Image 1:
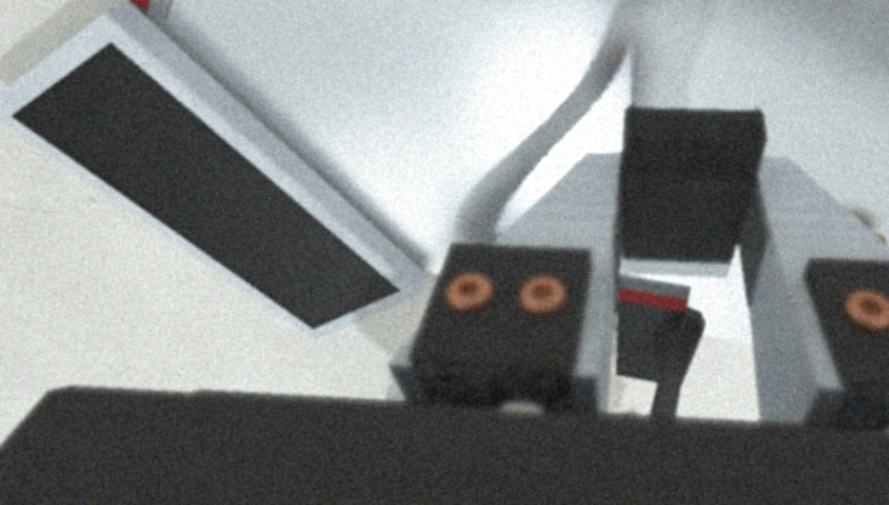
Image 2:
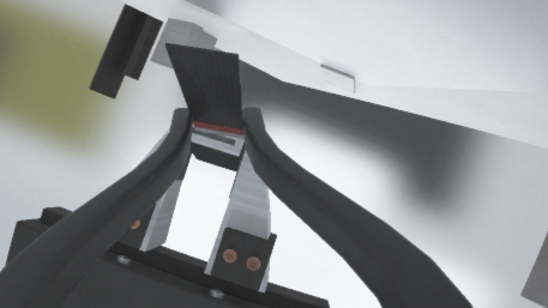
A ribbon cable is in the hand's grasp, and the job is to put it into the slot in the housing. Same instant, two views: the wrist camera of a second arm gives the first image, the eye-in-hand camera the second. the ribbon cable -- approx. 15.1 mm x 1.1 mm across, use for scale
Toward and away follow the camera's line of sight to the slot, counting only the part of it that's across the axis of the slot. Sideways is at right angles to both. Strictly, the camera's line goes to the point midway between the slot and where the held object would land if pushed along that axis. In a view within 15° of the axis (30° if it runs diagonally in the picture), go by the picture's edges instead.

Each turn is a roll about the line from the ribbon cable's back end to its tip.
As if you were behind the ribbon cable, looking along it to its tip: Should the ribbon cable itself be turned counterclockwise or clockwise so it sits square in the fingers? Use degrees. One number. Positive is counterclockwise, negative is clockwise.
12

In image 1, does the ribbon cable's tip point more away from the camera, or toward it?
toward

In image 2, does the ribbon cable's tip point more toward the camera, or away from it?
away

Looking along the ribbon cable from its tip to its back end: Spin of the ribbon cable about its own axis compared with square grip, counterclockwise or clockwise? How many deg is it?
counterclockwise, 12°

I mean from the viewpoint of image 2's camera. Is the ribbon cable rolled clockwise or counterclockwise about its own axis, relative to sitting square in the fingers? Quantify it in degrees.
clockwise, 12°
